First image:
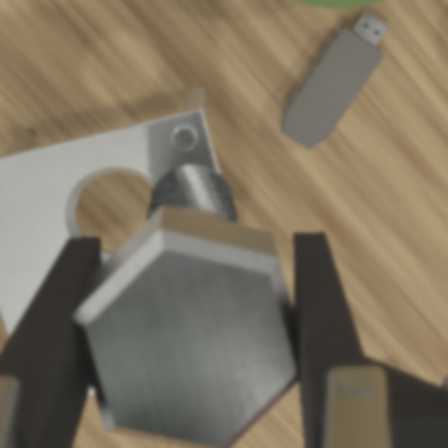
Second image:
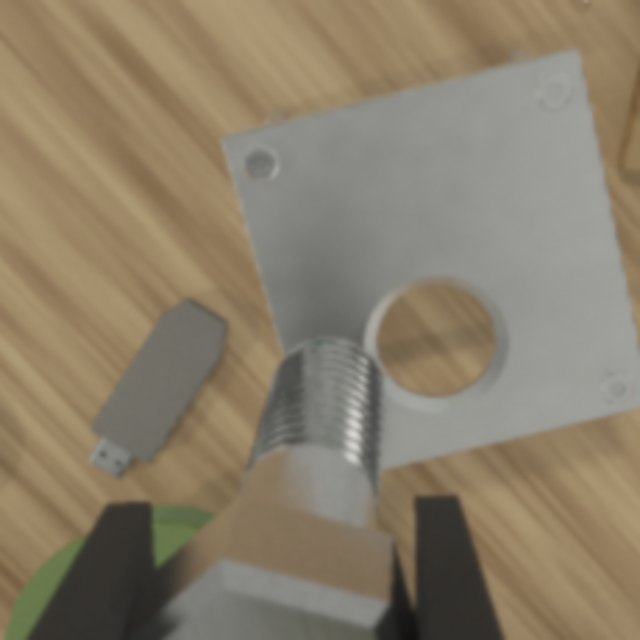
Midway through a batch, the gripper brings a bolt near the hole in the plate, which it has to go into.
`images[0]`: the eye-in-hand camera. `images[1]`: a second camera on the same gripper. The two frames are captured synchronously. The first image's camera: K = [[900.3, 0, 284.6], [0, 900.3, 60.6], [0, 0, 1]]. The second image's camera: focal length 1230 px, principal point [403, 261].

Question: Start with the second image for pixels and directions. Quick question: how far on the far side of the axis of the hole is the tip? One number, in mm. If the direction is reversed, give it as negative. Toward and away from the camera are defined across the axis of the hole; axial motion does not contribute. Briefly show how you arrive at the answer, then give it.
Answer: The second image: tip at [329, 389], hole at [436, 345]
The first image: tip at [191, 204], hole at [117, 216]
Let g be the gap along the axis, d the offset away from the second image's camera, and s the offset to the right in the second image
s ≈ -18.6 mm
In the second image it looks 3.8 mm out along the axis: 0.33 g + 0.94 d + 0.13 s = 3.8
In the first image it looks -8.5 mm out along the axis: 0.37 g - 0.83 d + 0.41 s = -8.5
Solving: g = 7.0 mm, d = 4.2 mm
Answer: +4.2
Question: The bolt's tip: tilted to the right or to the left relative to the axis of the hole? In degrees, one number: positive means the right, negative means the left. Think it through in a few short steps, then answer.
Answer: Tip at [329, 389]
50 mm back along its center line: [297, 556]
If it were straight, that would be at [322, 529]
The difference has a component of 27.5 px to the left
At about 7.79 px/mm, that's 27.5 / 7.79 = 3.5 mm
Its rear end leans asin(3.5 / 50) = 4° that way, so its tip points to the right
Answer: +4
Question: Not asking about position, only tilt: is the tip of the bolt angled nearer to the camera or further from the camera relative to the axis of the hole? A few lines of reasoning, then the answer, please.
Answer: Tip at [329, 389]
50 mm back along its center line: [297, 556]
If it were straight, that would be at [322, 529]
The difference has a component of 26.6 px further from the camera
At about 7.06 px/mm, that's 26.6 / 7.06 = 3.8 mm
Its rear end leans asin(3.8 / 50) = 4° that way, so its tip points nearer to the camera
Answer: Nearer
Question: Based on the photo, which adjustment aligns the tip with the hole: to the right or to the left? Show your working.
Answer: Tip at [329, 389], hole at [436, 345]
Gap along the axis ≈ 7.0 mm
Pushed straight in, it lands at [330, 374]
Its miss has a component of 108.0 px to the left
Scale that way ≈ 5.79 px/mm
Offset = 108.0 / 5.79 = 18.7 mm
Answer: Right
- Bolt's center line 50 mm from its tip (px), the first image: [192, 279]
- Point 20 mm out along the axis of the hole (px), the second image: [445, 386]
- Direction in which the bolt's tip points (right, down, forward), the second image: [0.03, -0.33, 0.94]
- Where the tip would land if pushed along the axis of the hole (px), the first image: [193, 194]
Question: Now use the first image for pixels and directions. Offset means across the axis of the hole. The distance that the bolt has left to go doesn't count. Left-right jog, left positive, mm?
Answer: 15.9 mm
